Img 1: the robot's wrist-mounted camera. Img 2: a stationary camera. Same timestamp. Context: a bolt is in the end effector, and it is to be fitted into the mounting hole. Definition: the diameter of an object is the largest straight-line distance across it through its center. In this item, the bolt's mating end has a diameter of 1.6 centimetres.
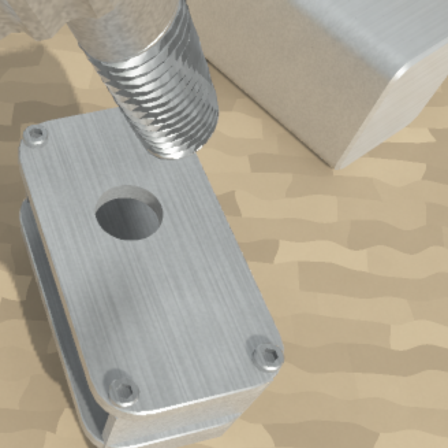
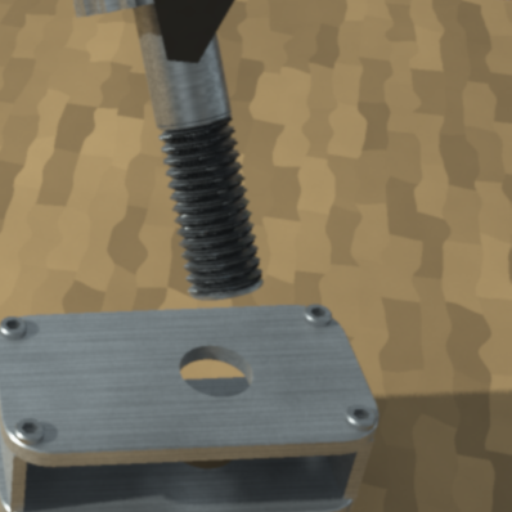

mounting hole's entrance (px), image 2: (216, 370)
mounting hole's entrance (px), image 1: (129, 212)
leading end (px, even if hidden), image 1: (178, 121)
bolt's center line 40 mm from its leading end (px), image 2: (190, 104)
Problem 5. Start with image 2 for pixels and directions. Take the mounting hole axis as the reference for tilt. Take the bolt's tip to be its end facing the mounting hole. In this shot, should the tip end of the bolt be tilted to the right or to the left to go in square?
It should be tilted to the left.
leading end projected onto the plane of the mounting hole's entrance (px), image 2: (208, 385)
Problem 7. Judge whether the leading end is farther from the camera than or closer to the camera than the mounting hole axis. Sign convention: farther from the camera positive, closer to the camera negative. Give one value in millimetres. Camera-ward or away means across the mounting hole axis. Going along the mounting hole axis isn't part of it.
-5.2
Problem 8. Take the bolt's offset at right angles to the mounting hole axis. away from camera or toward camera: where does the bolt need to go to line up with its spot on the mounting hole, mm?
away from camera, 5.2 mm
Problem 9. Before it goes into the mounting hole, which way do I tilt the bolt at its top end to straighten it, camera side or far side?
Camera side
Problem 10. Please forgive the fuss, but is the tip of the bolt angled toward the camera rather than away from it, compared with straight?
Yes
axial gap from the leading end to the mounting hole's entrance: 28.8 mm
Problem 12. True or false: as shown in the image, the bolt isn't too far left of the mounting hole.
False
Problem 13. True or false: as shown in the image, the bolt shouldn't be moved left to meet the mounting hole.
True
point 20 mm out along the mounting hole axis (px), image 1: (143, 149)
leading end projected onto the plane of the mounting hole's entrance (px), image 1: (150, 217)
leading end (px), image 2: (226, 290)
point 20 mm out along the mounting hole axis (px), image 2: (228, 305)
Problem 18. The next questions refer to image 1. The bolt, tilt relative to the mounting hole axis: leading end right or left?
right
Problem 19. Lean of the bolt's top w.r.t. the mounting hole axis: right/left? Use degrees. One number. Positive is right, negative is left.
-19
